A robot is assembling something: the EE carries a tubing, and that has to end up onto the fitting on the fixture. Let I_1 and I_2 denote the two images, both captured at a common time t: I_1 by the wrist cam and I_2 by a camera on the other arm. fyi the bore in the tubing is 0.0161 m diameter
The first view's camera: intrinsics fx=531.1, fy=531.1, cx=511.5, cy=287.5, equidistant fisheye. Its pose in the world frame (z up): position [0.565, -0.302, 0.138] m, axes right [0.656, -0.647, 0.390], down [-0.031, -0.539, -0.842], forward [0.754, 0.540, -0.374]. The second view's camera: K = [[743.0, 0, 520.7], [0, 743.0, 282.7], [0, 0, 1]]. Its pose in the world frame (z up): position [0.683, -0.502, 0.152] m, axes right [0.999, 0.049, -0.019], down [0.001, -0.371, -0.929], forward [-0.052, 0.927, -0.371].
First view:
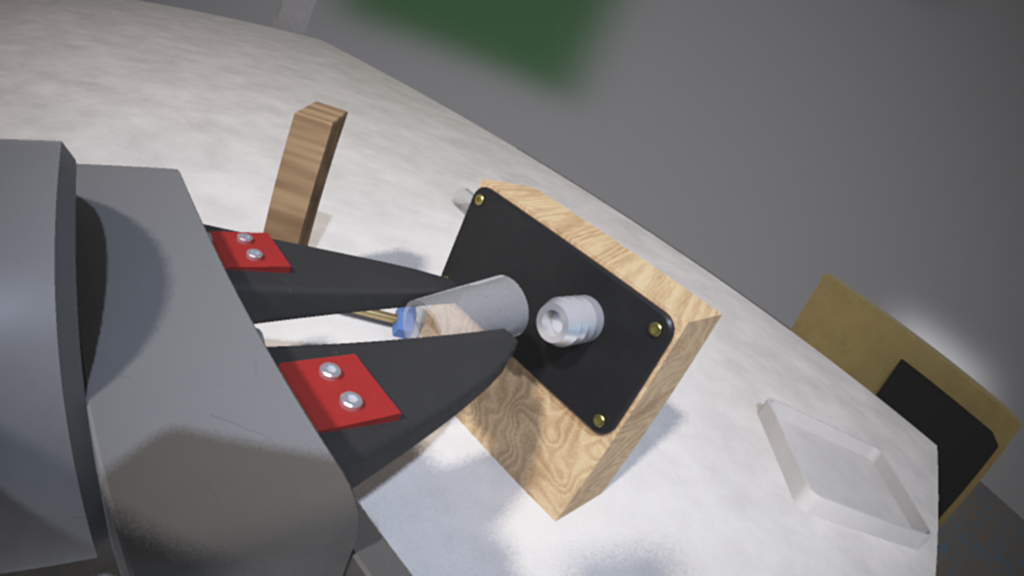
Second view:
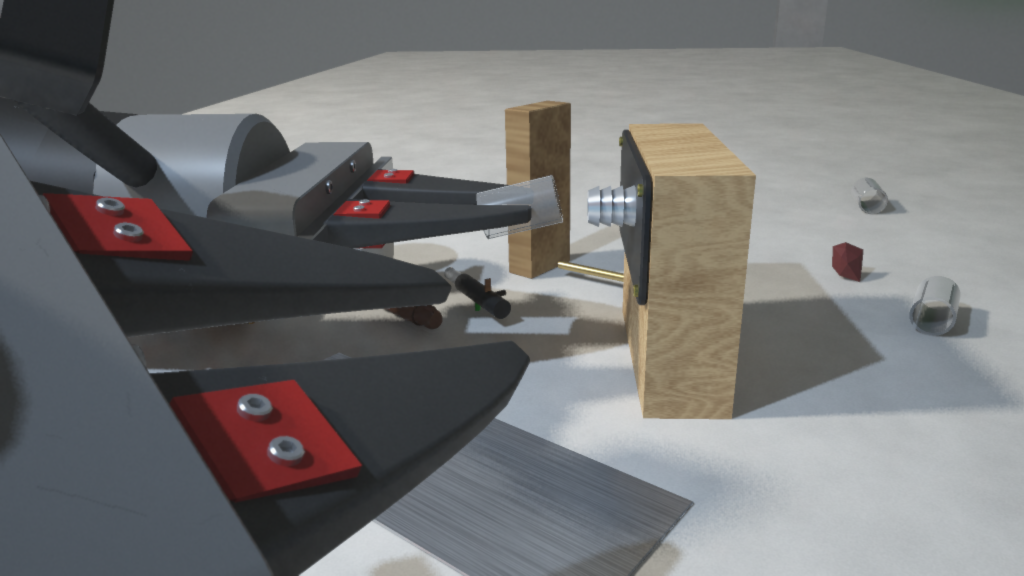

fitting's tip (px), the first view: (552, 323)
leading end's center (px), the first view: (506, 305)
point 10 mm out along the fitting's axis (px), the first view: (531, 325)
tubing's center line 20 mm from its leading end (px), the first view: (453, 324)
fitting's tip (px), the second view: (587, 206)
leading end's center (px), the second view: (557, 198)
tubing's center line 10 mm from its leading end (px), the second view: (533, 204)
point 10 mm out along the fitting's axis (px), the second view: (561, 206)
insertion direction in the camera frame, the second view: [1.00, 0.00, -0.05]
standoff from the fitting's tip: 11.4 mm
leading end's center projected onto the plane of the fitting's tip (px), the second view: (587, 198)
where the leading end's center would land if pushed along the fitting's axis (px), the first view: (531, 303)

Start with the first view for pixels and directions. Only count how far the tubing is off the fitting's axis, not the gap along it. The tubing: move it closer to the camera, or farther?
Closer

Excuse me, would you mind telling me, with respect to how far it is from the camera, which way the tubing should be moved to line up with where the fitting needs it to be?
Nearer the camera

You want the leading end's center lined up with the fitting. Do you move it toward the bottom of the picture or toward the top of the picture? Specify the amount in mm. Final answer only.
down, 6.6 mm

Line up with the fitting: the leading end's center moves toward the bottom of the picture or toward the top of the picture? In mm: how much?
down, 6.6 mm

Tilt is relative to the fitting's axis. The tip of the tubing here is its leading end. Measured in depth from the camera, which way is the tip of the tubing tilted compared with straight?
Toward the camera

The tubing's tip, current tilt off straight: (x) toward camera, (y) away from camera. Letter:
x

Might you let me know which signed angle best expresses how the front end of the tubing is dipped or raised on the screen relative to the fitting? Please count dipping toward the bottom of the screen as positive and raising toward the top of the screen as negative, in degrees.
-11°

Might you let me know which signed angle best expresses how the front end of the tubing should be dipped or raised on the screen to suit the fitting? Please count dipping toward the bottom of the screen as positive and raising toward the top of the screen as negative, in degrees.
+11°
